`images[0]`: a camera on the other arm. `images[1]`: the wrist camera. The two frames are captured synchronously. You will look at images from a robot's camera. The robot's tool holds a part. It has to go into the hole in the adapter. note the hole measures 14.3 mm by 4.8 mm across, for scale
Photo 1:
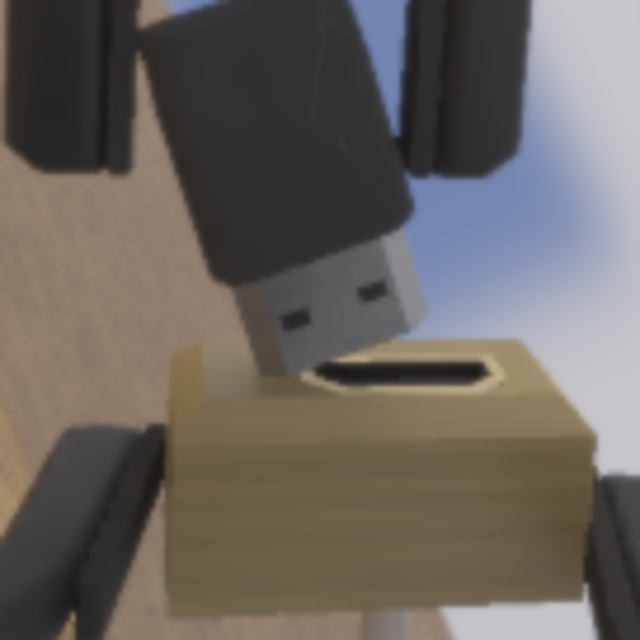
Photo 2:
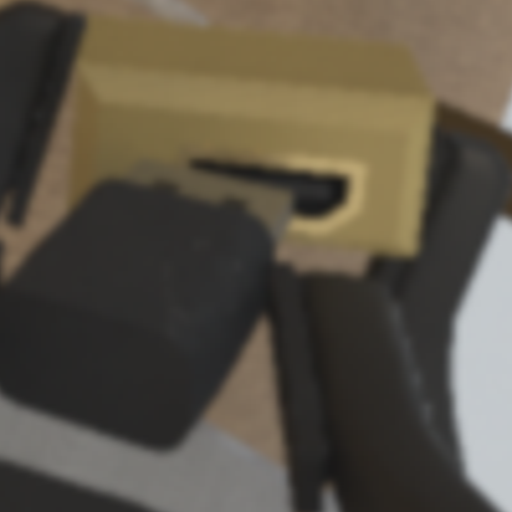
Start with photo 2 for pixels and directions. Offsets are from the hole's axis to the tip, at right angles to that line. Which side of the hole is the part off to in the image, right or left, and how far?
Left, 5 mm

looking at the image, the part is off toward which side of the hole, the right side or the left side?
the left side

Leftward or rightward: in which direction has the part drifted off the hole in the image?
Leftward

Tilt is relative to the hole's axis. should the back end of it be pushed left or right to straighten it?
right

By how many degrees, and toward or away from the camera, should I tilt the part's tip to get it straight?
3 degrees, toward the camera.

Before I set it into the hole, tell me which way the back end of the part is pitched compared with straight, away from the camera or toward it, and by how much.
Toward the camera by 3°

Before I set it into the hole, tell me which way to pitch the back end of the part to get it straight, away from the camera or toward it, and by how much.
Away from the camera by 3°

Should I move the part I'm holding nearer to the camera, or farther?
I should move it farther.
